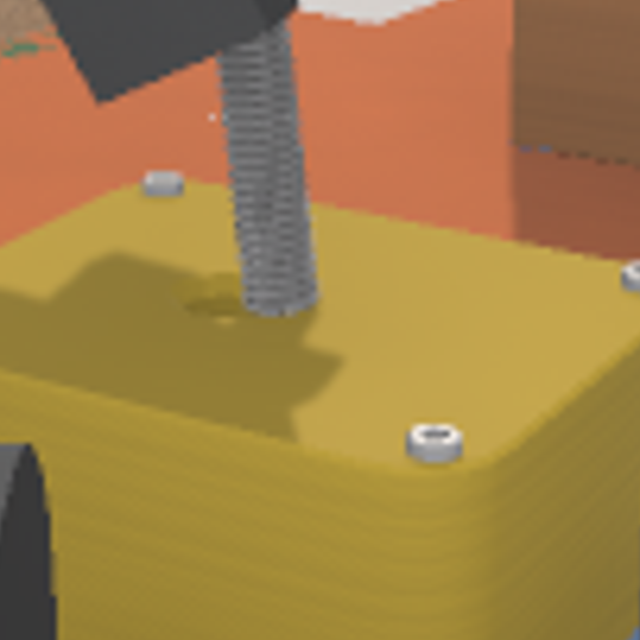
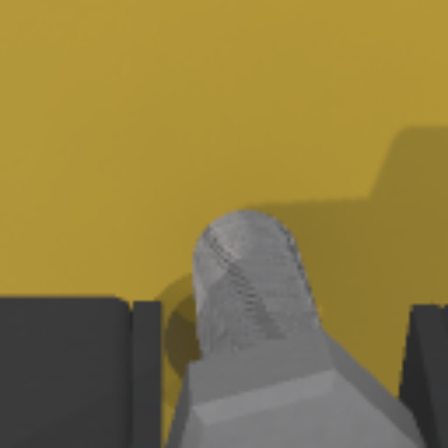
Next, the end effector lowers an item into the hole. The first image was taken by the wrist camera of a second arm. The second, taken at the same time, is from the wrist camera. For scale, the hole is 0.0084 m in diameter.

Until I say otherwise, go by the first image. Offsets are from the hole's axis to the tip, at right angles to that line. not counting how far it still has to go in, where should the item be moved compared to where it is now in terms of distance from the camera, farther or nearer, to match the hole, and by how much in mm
farther, 3.7 mm

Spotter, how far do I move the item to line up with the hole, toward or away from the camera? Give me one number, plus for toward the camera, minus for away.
-3.7 mm

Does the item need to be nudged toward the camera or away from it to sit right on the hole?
Away from it

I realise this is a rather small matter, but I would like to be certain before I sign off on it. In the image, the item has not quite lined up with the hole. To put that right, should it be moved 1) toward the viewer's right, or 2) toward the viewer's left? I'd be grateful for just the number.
2

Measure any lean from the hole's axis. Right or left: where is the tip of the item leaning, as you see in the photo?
right

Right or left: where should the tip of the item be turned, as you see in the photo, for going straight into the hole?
left
